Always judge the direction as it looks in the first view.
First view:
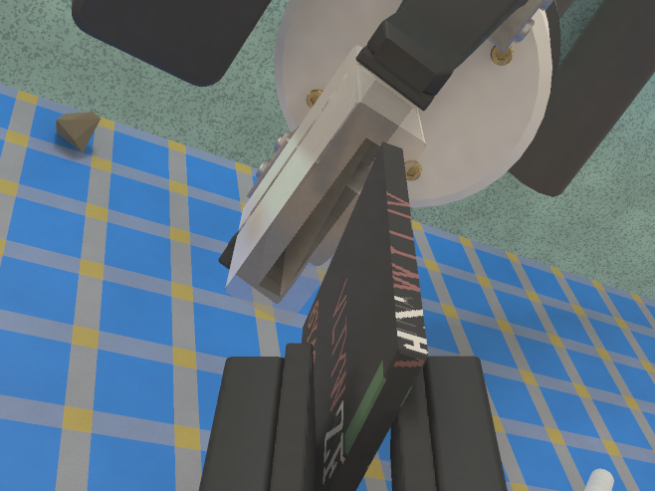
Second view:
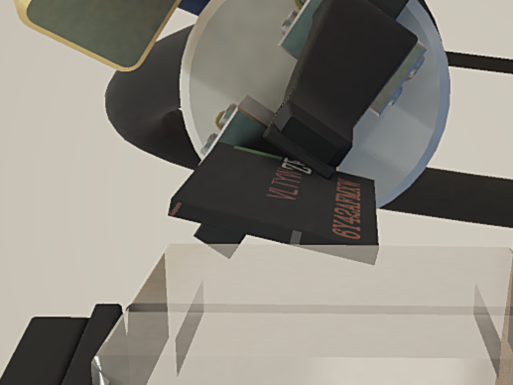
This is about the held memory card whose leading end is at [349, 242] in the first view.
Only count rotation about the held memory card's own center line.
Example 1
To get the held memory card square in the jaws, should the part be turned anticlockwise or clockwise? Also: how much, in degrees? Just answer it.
Anticlockwise, 21°

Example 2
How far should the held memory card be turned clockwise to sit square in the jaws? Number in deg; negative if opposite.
-21
